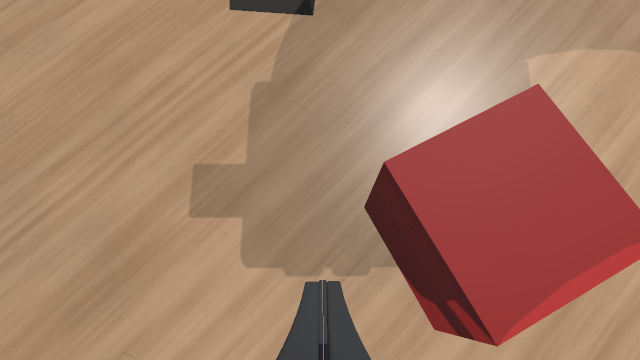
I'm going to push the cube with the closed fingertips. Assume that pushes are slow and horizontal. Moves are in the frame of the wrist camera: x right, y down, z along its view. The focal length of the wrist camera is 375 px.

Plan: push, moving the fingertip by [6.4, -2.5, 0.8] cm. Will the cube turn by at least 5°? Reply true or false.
false

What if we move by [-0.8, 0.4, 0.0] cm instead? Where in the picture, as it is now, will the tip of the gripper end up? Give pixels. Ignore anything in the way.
[304, 298]

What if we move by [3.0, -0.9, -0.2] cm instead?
[393, 268]
